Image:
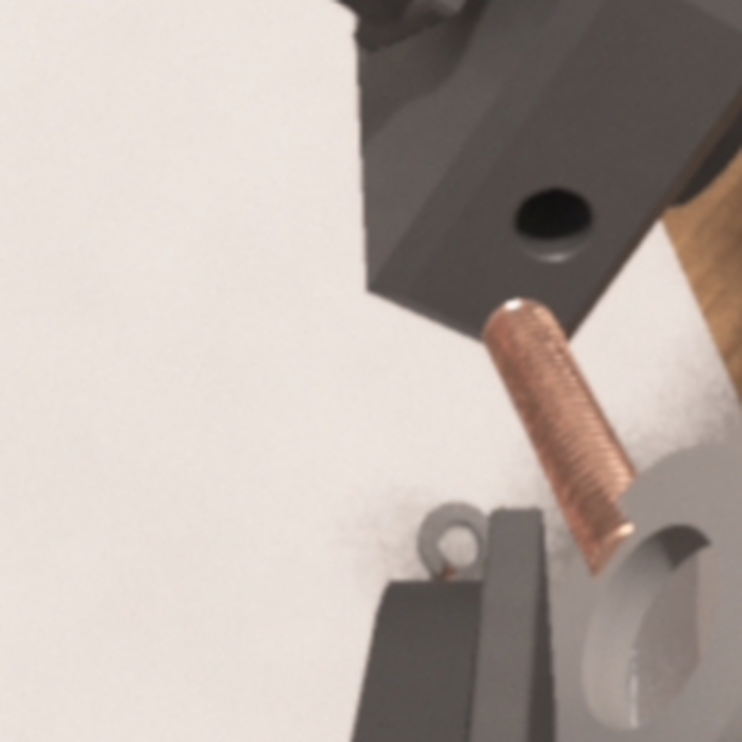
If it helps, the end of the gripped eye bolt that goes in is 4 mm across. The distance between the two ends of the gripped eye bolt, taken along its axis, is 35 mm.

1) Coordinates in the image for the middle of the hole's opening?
(553, 224)
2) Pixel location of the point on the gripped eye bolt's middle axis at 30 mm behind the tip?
(692, 676)
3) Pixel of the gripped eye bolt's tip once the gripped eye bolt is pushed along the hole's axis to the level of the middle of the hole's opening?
(492, 157)
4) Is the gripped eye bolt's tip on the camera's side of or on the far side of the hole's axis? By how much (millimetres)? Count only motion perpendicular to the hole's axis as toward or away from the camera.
camera's side, 5 mm
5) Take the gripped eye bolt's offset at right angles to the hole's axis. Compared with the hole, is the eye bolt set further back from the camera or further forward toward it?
Further forward
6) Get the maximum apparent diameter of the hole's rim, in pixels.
78 px
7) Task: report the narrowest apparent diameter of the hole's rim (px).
66 px
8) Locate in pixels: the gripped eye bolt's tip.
(519, 332)
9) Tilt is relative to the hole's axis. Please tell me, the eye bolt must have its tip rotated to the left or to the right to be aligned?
To the right.
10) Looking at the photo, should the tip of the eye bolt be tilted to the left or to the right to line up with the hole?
To the right.
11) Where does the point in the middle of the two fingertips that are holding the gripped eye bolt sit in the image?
(677, 637)
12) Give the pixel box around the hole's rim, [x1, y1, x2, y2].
[515, 191, 592, 257]
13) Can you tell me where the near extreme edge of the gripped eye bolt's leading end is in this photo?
(512, 300)
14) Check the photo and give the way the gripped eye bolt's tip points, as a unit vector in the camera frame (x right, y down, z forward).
[-0.32, -0.46, 0.83]
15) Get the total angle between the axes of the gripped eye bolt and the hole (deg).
10.2°
